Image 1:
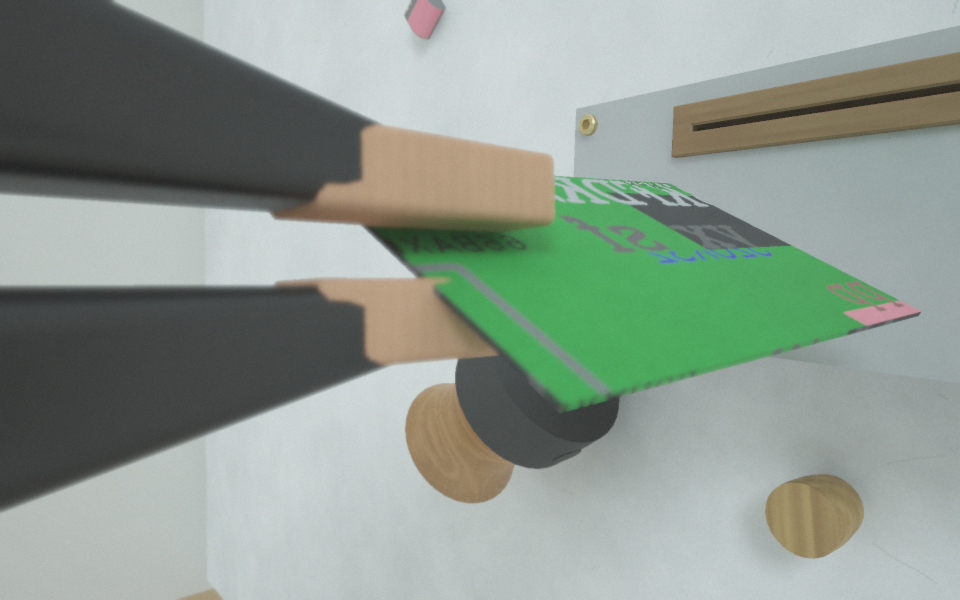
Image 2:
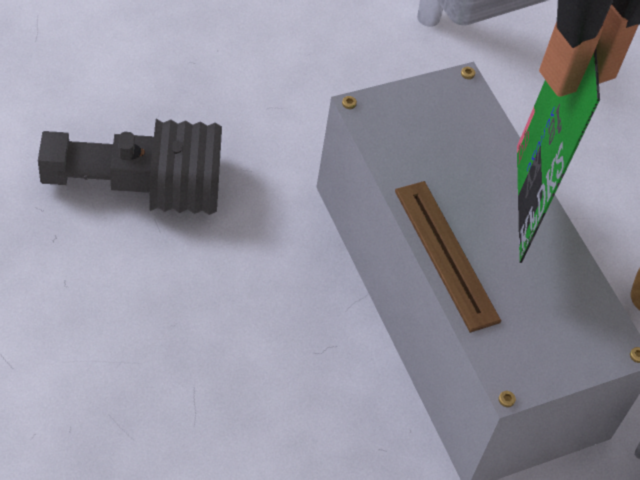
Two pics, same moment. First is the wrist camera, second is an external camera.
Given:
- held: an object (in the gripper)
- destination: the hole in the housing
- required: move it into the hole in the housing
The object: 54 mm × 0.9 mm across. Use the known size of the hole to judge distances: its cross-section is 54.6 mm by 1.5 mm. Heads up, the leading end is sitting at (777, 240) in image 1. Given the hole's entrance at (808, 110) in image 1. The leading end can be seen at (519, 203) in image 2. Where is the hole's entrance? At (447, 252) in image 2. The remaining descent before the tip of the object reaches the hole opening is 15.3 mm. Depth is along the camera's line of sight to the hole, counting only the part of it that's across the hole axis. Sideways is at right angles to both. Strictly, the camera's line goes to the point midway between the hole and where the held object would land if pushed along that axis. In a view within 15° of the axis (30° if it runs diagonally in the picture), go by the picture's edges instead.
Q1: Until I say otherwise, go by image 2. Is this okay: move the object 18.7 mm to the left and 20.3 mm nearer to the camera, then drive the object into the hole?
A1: No. Swing the object's back end 2° to the left and 2° nearer to the camera, pivoting on its leading end. Roll it 27° anticlockwise, as seen from its back end. Then make that move, and slide it straight in.
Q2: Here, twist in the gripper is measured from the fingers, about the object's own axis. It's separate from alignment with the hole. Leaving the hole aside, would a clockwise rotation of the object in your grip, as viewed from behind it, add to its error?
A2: Yes
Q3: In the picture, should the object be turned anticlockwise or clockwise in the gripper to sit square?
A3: anticlockwise
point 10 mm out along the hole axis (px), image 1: (785, 101)
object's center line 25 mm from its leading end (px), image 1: (706, 243)
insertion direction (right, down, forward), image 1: [0.77, -0.02, 0.63]
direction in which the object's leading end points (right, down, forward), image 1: [0.77, -0.08, 0.63]
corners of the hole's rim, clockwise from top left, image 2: (415, 197), (418, 196), (480, 310), (476, 311)
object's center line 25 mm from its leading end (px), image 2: (538, 159)
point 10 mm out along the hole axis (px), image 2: (452, 236)
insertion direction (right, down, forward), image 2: [-0.10, 0.57, 0.82]
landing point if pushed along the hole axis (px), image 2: (509, 227)
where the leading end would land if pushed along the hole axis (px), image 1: (813, 243)
